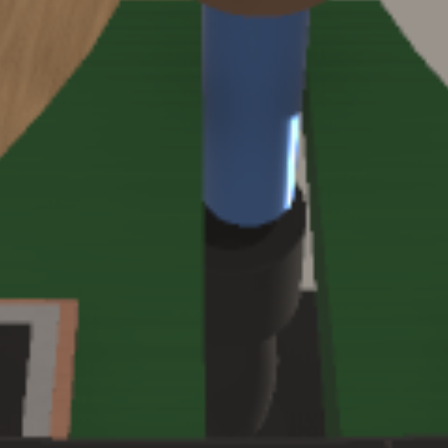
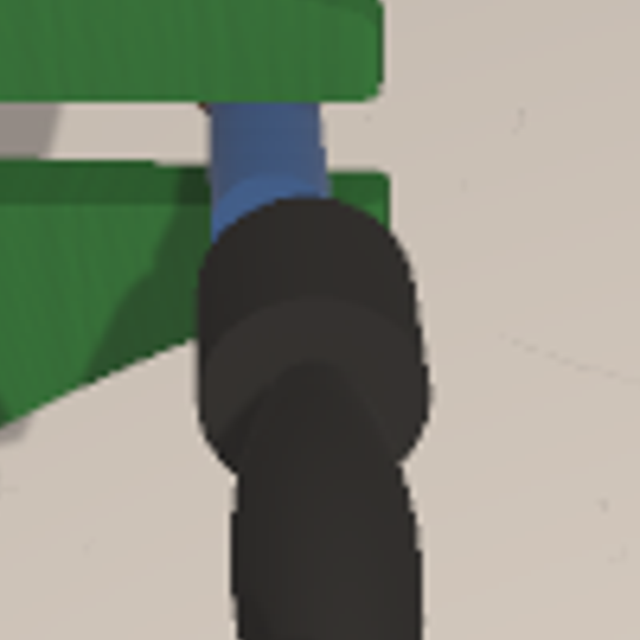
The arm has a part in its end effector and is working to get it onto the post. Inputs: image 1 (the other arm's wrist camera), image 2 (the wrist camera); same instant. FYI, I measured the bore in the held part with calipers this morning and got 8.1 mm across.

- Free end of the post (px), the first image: [247, 187]
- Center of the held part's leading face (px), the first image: [230, 209]
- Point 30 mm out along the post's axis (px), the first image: [238, 363]
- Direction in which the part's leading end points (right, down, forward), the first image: [-0.02, -0.70, -0.71]
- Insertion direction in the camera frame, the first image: [0.00, -0.70, -0.72]
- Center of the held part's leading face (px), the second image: [305, 291]
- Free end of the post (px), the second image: [272, 229]
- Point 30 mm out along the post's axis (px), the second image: [289, 506]
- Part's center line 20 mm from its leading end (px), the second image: [319, 473]
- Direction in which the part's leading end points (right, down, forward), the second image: [0.00, -0.57, 0.82]
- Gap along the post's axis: 6 mm
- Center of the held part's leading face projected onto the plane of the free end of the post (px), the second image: [301, 245]
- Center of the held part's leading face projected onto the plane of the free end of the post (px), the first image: [232, 169]
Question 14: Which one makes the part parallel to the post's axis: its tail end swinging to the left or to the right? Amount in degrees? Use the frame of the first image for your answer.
1° left
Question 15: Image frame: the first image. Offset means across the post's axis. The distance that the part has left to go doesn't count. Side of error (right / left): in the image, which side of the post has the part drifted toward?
Left
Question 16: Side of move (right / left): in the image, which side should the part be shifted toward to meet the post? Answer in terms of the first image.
Right
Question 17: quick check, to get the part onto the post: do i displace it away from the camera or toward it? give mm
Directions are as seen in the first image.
toward the camera, 2 mm
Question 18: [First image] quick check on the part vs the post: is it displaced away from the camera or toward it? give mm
away from the camera, 2 mm
